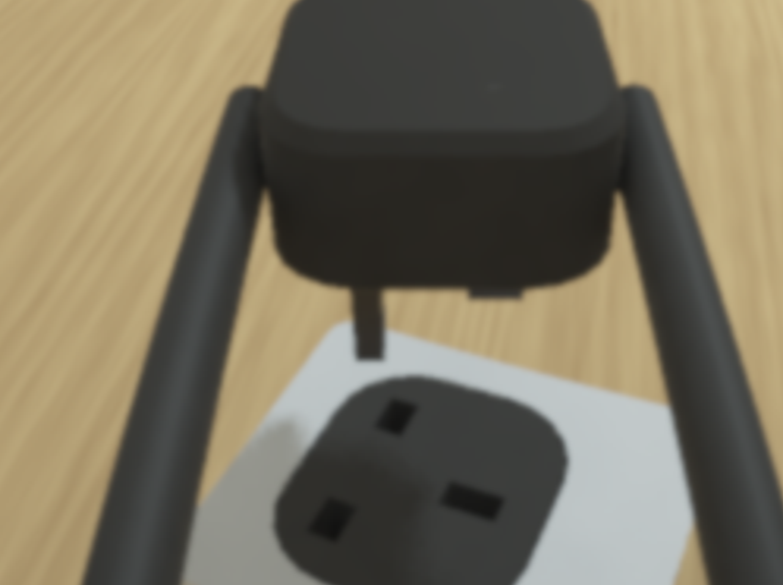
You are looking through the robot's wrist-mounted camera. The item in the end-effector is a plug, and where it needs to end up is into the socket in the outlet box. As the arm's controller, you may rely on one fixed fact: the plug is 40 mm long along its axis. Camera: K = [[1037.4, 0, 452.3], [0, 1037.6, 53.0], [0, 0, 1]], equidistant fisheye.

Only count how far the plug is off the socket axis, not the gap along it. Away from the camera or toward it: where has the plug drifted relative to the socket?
Away from it
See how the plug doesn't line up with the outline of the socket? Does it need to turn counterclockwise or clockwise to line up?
clockwise
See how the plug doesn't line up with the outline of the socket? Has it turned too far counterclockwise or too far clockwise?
counterclockwise
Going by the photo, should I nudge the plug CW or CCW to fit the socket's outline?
Nudge it 23° CW.
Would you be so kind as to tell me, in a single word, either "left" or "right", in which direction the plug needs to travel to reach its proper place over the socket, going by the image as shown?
left
